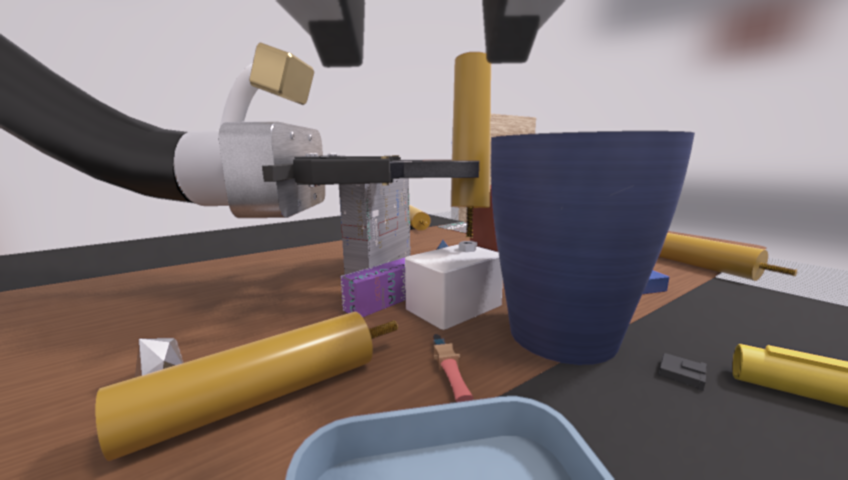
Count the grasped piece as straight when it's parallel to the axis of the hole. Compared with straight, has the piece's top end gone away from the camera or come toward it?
Away
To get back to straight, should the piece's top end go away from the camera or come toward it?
Toward
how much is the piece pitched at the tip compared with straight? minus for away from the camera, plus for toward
+11.7°
